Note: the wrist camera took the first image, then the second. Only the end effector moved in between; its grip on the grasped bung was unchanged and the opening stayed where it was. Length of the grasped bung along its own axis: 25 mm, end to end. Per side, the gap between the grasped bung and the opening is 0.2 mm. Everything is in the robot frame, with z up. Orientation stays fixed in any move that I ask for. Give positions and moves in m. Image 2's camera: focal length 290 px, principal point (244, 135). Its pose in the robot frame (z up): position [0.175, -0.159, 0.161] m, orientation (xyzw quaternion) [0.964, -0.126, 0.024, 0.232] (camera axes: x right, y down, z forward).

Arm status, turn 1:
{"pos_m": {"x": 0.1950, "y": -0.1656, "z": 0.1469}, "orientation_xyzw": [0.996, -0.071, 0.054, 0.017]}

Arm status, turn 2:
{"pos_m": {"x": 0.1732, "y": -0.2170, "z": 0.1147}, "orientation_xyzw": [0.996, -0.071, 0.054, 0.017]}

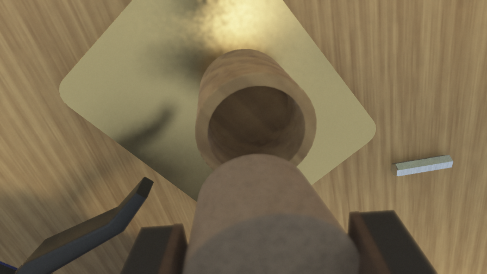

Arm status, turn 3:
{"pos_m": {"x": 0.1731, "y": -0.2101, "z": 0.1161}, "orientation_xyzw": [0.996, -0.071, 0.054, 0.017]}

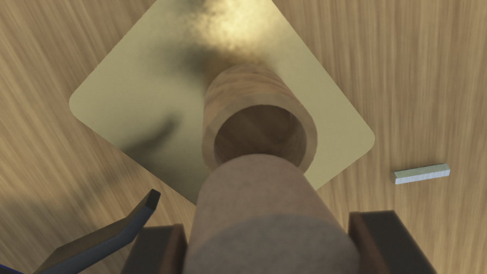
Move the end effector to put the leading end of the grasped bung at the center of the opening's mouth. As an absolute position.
{"x": 0.1792, "y": -0.2095, "z": 0.0895}
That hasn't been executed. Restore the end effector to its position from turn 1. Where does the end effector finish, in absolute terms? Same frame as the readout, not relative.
{"x": 0.1950, "y": -0.1656, "z": 0.1469}
